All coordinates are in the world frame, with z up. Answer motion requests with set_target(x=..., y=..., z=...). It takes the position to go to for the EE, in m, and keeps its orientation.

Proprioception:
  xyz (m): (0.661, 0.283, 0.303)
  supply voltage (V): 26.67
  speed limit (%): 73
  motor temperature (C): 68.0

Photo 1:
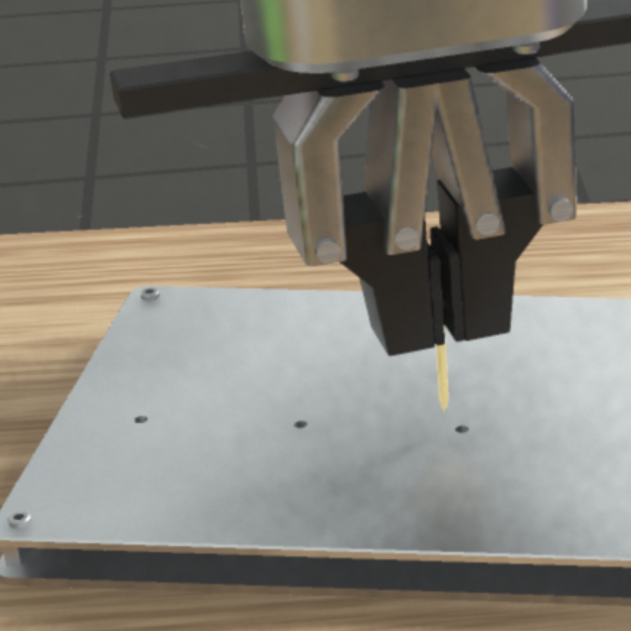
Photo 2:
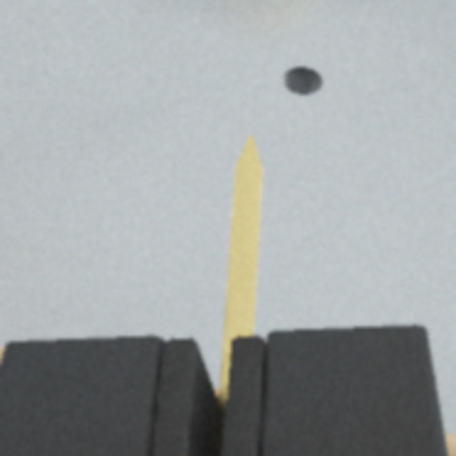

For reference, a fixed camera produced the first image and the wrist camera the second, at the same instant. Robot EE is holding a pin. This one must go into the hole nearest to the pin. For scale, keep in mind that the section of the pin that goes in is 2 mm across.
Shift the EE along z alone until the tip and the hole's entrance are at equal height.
set_target(x=0.661, y=0.283, z=0.298)
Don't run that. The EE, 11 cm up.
set_target(x=0.661, y=0.283, z=0.413)
